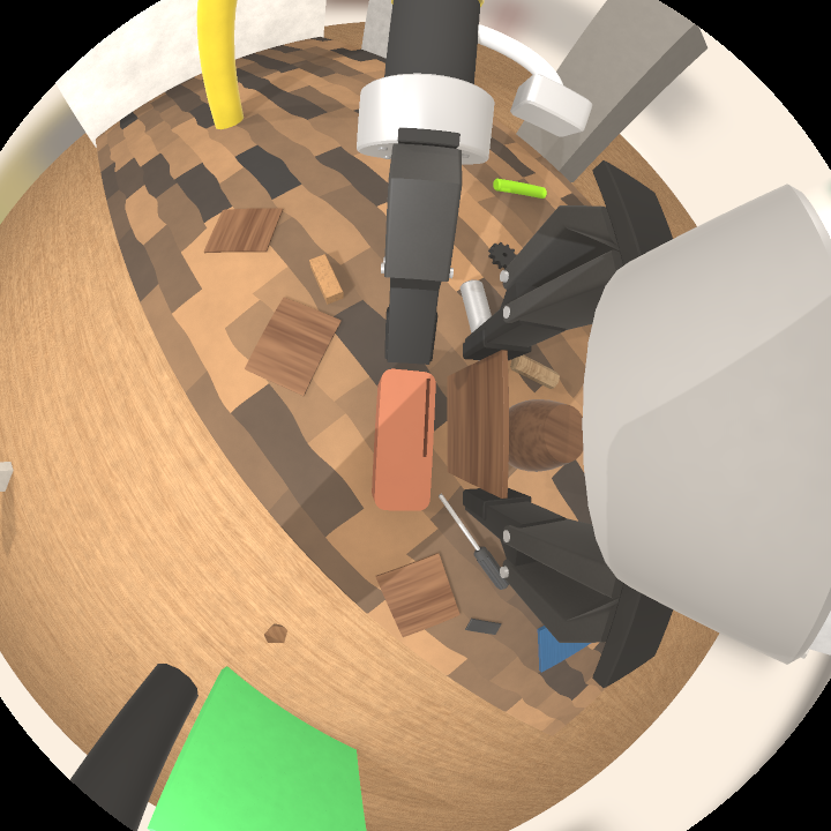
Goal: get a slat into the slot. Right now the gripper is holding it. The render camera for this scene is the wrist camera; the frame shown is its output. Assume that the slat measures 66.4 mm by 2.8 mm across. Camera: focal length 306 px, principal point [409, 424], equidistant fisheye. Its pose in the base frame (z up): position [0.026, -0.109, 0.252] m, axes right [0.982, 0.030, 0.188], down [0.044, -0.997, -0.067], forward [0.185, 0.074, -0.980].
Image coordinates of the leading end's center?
[449, 424]
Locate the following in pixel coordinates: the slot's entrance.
[426, 417]
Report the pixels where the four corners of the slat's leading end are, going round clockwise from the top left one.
[446, 376], [450, 376], [450, 471], [446, 471]
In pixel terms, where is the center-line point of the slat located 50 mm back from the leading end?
[477, 424]
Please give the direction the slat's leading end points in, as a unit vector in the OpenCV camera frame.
[-0.19, 0.00, 0.98]
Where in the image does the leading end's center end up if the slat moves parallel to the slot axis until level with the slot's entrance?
[431, 428]
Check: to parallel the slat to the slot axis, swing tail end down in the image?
no
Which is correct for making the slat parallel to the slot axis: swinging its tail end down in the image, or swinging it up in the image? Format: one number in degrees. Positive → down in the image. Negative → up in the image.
-4
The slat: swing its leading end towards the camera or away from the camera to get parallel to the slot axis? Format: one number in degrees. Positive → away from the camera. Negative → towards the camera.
-1
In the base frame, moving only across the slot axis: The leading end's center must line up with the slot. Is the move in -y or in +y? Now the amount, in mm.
+y, 9.0 mm
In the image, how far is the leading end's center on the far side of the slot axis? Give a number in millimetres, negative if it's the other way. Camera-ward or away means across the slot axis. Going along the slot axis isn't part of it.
1.3
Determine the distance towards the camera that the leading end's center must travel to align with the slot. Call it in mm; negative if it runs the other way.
1.3
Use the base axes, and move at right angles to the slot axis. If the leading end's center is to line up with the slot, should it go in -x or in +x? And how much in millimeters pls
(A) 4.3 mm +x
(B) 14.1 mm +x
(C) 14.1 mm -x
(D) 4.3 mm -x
D
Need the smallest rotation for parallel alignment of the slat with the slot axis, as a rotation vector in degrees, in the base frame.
[-4, 0, 0]
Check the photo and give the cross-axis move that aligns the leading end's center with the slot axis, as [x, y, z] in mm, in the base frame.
[-4.3, 9.0, 0.0]
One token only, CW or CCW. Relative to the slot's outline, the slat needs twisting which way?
CW
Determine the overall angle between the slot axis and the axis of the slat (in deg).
4°
